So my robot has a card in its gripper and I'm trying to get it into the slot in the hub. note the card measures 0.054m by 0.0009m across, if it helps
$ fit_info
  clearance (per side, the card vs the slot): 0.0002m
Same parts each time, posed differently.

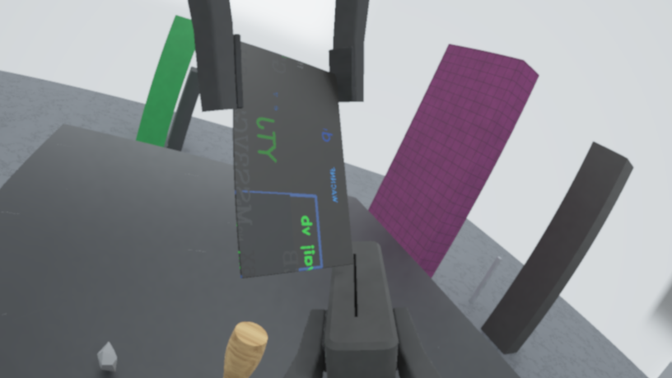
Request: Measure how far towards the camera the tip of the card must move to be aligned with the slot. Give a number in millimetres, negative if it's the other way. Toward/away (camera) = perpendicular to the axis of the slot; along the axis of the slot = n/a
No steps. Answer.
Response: -10.6
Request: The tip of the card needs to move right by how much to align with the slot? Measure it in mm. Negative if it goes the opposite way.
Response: 19.5
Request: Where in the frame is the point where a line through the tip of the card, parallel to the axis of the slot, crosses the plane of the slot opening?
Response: (306, 295)
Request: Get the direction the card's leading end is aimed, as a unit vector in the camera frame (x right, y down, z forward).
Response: [0.09, 0.99, -0.07]

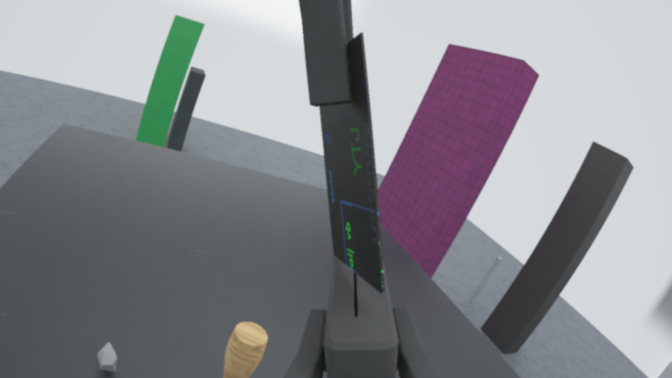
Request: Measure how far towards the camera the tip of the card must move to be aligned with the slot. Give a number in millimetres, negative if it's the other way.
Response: 0.0
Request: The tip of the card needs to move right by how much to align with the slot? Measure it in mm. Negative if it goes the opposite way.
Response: 0.0
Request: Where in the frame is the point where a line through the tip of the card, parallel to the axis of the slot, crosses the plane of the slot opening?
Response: (355, 280)
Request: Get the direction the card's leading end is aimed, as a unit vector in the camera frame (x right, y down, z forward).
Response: [0.09, 0.97, 0.21]

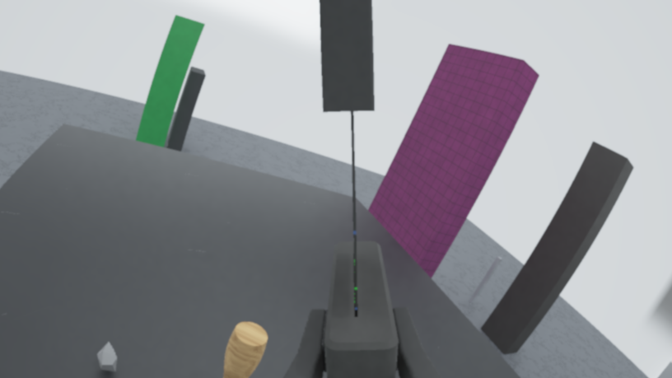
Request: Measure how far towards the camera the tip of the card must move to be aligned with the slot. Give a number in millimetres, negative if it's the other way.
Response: 0.0
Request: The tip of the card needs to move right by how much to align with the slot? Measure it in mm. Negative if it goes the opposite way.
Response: 0.0
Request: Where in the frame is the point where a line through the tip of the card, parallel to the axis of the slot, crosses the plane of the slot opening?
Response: (355, 280)
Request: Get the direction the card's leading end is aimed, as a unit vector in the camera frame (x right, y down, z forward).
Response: [0.03, 0.95, 0.32]

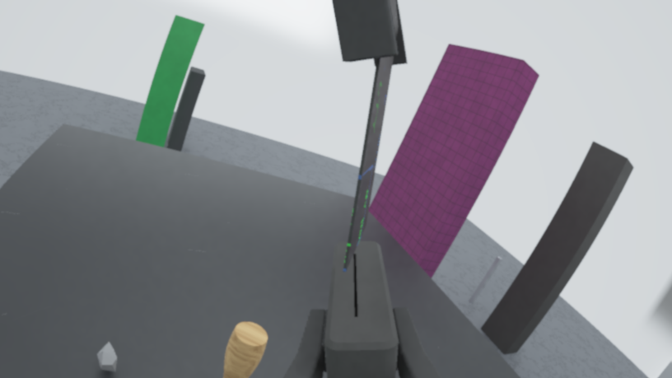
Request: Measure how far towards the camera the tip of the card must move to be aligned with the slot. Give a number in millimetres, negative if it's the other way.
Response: -10.0
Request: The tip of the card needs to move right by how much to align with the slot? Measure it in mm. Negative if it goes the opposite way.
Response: -0.7
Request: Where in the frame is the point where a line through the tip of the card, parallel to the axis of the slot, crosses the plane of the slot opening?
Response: (357, 292)
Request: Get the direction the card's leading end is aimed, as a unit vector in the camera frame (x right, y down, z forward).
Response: [-0.15, 0.95, 0.26]

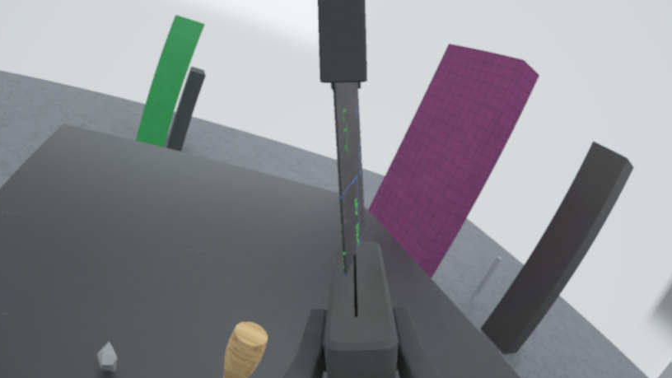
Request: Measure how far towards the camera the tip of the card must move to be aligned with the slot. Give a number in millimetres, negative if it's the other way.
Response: 7.6
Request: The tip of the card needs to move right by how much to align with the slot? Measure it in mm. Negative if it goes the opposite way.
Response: -0.6
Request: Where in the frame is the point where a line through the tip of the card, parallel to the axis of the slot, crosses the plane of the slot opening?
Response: (356, 271)
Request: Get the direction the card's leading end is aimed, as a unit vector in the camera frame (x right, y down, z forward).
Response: [0.06, 0.95, 0.30]

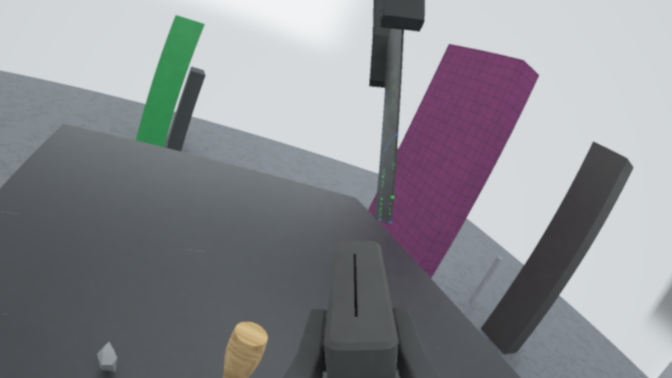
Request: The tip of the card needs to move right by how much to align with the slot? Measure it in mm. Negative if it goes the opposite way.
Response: -10.3
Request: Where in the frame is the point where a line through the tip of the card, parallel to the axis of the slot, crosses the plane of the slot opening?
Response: (380, 279)
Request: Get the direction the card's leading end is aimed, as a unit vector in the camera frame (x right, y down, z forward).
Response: [-0.08, 1.00, 0.04]

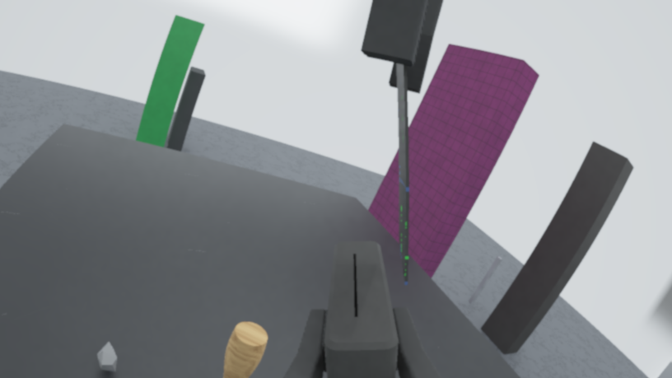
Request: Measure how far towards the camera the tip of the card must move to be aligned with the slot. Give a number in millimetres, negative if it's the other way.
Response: -10.6
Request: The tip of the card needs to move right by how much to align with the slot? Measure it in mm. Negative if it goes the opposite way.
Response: -18.0
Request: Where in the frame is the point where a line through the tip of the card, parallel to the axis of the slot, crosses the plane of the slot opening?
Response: (401, 293)
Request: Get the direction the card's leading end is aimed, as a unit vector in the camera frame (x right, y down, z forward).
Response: [0.02, 0.98, 0.19]
